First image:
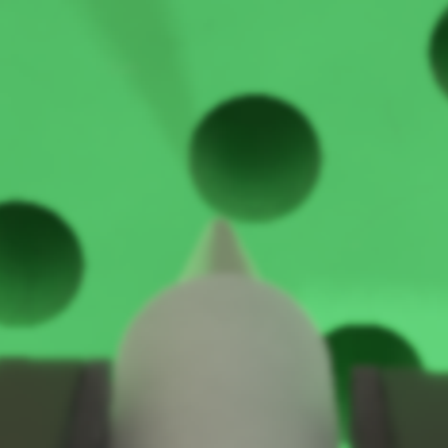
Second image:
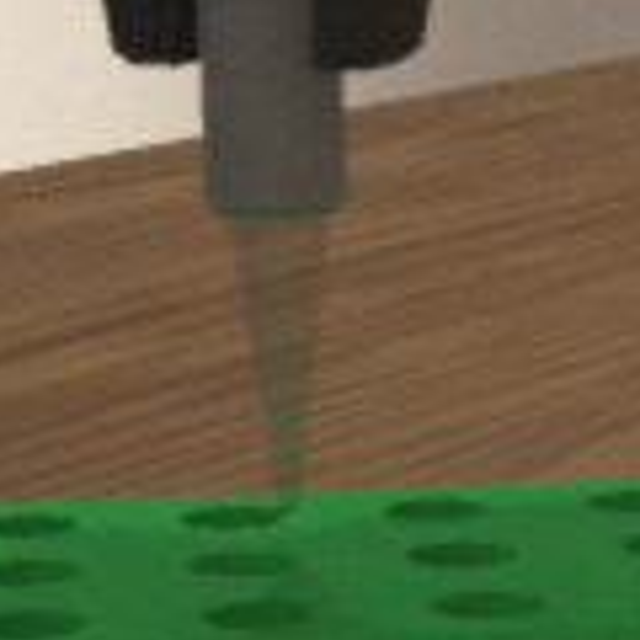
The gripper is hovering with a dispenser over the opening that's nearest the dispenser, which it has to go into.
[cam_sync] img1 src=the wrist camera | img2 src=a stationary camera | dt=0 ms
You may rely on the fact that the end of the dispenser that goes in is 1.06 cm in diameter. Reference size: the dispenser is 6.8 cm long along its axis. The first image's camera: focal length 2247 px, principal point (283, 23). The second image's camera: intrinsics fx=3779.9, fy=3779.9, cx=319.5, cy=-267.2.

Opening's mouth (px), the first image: (254, 158)
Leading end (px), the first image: (219, 230)
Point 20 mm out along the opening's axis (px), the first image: (256, 237)
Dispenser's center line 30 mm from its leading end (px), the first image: (222, 373)
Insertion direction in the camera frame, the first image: [-0.02, -0.22, 0.97]
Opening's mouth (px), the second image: (245, 563)
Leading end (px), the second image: (287, 508)
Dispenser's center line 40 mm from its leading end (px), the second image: (272, 104)
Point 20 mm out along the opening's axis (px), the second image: (240, 359)
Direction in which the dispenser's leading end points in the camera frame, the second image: [0.04, 1.00, 0.00]
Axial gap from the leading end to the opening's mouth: 4.6 mm
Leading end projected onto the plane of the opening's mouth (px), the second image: (288, 555)
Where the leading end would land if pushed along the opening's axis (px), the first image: (219, 213)

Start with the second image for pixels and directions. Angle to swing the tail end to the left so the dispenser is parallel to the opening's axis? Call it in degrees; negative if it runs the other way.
-1

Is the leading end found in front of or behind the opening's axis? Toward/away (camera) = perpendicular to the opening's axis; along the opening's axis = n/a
Behind

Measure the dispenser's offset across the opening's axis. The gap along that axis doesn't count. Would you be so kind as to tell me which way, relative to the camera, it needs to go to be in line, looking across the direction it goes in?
Toward the camera

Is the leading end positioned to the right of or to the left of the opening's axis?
Right

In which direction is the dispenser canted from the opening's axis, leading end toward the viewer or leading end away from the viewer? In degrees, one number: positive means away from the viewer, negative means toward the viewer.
0
